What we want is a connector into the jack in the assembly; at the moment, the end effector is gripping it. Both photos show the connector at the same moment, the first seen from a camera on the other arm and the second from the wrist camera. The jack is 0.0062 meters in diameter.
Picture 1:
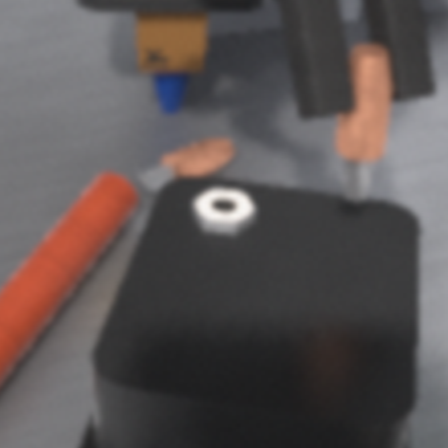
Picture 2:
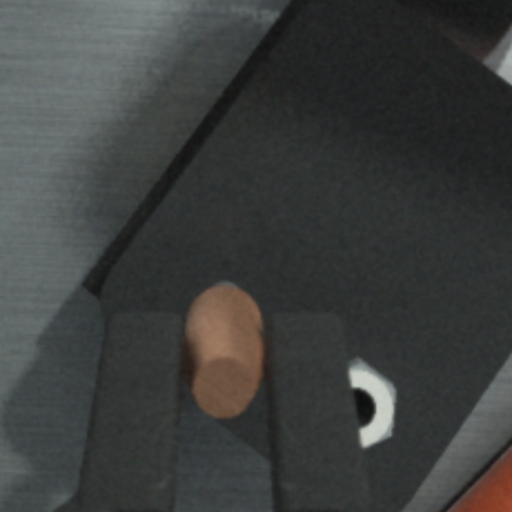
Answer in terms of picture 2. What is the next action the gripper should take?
Swing the connector's rear end 3° towards the camera, pivoting on its leading end. Shift the connector 15 mm right and 22 mm away from the camera. Then slide it straight in.
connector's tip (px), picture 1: (354, 197)
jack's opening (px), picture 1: (224, 205)
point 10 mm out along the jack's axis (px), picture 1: (226, 165)
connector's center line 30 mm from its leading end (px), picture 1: (369, 60)
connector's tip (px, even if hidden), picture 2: (224, 299)
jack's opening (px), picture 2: (355, 408)
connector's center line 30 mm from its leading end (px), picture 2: (223, 379)
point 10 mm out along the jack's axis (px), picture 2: (367, 434)
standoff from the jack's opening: 8 mm
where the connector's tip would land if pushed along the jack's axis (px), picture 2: (224, 286)
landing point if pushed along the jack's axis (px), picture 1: (349, 229)
